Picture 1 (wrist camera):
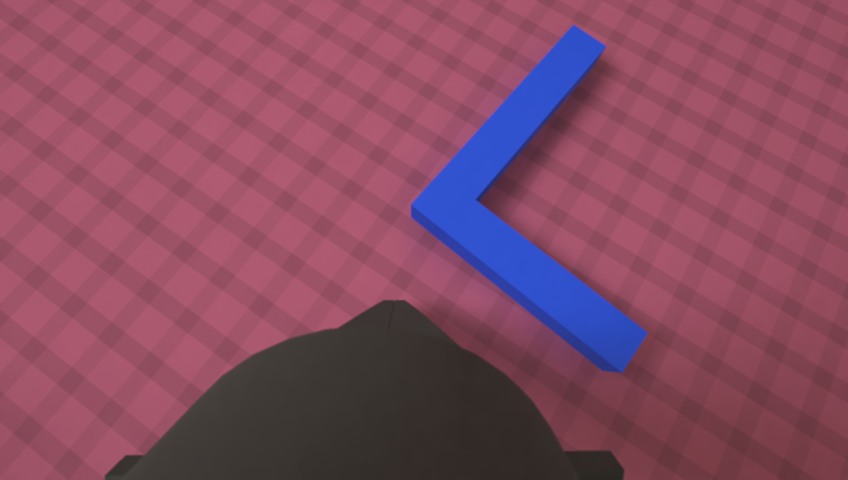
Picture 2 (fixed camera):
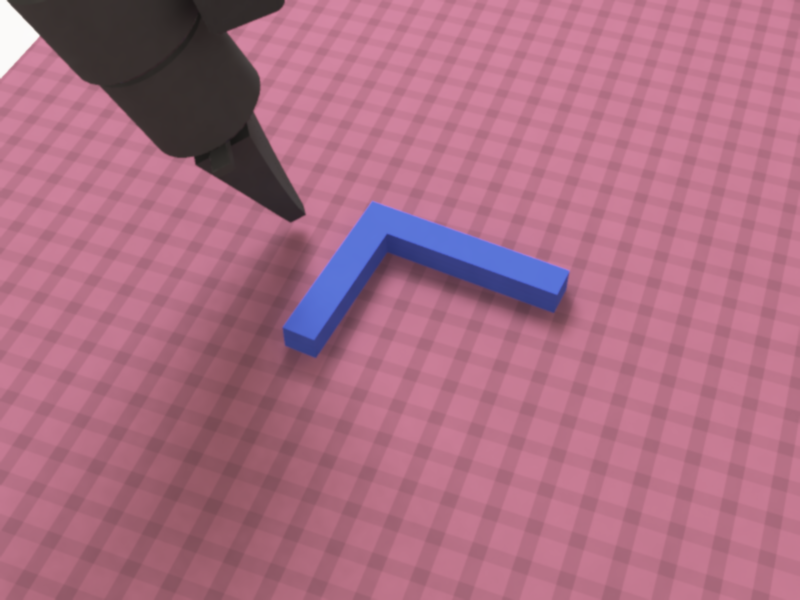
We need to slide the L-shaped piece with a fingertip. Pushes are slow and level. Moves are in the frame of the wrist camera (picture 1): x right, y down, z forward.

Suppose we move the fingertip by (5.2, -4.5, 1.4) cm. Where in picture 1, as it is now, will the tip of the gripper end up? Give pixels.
(512, 205)

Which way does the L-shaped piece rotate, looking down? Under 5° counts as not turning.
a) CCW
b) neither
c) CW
b
